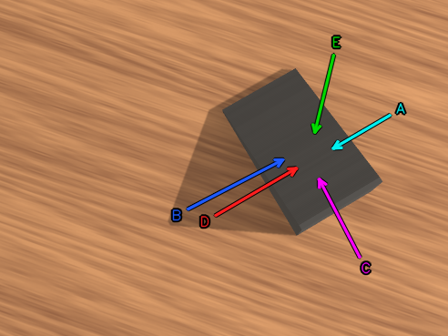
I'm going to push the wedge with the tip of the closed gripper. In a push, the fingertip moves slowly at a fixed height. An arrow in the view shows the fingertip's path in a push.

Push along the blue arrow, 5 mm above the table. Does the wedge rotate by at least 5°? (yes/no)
yes
